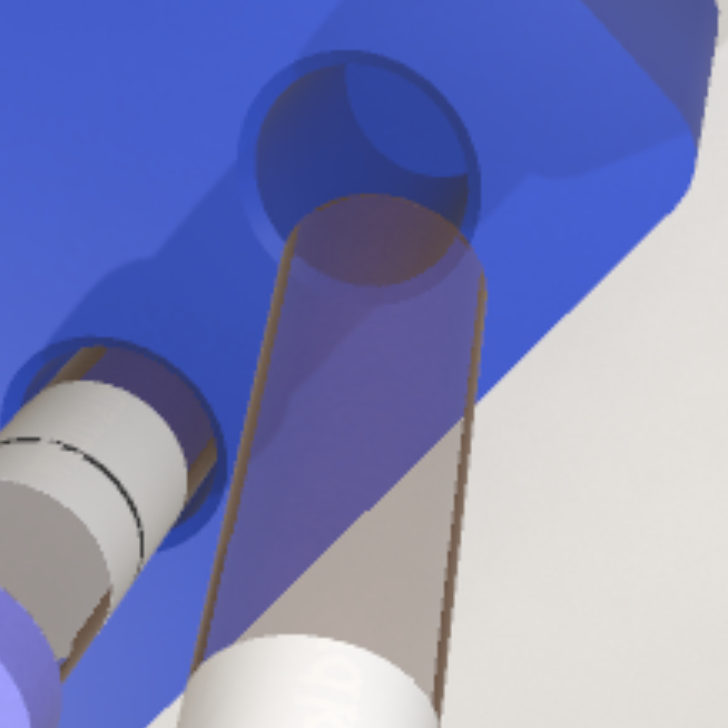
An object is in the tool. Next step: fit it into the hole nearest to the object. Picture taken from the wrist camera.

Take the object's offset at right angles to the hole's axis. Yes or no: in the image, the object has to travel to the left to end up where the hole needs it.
Yes
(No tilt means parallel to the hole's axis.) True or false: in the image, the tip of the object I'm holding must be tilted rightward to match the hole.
True
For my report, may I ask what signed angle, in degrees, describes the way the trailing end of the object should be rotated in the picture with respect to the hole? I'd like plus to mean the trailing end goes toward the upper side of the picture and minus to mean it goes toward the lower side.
+19.1°
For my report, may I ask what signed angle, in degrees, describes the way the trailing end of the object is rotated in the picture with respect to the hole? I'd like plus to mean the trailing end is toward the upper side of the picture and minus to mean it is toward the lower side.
-19.1°
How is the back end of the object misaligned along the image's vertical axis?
Tilted down
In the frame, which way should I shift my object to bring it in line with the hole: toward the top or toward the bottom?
top
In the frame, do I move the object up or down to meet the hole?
up
